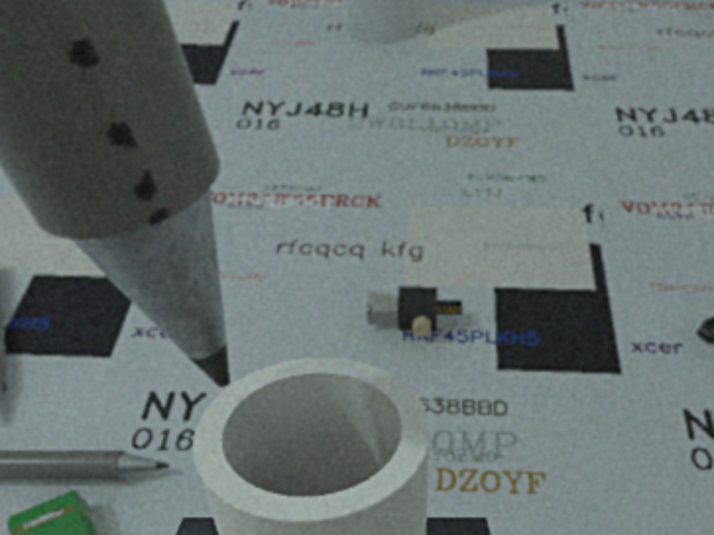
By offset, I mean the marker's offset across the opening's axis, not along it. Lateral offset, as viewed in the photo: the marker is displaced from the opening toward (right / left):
Left
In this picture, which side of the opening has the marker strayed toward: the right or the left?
It has strayed toward the left.
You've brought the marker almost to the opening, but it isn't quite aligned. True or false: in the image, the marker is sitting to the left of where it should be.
True
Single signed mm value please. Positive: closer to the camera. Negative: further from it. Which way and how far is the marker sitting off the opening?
-6.1
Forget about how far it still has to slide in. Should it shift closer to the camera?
Yes
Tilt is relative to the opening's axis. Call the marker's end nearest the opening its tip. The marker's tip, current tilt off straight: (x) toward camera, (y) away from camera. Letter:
y
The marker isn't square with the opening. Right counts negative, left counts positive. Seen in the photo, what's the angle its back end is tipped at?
8°
